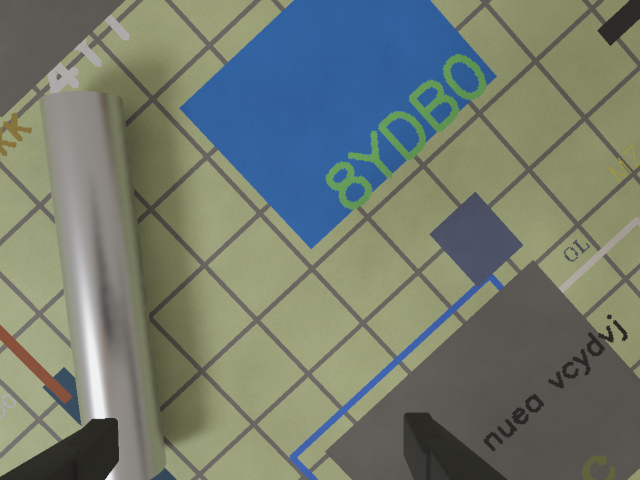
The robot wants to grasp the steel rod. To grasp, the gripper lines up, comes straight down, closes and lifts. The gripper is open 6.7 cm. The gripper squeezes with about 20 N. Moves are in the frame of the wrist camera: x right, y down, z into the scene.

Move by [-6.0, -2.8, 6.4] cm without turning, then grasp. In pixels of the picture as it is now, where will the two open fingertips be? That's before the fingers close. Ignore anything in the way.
[23, 291] and [209, 289]

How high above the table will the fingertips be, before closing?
0.9 cm

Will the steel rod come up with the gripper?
Yes.

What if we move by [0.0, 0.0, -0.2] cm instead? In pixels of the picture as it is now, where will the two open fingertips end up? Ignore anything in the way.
[115, 444] and [404, 438]

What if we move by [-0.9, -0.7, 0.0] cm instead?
[80, 410] and [364, 405]

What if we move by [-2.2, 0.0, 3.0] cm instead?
[87, 399] and [314, 395]

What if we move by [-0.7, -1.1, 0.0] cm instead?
[90, 394] and [374, 389]

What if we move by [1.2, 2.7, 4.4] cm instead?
[211, 469] and [418, 465]
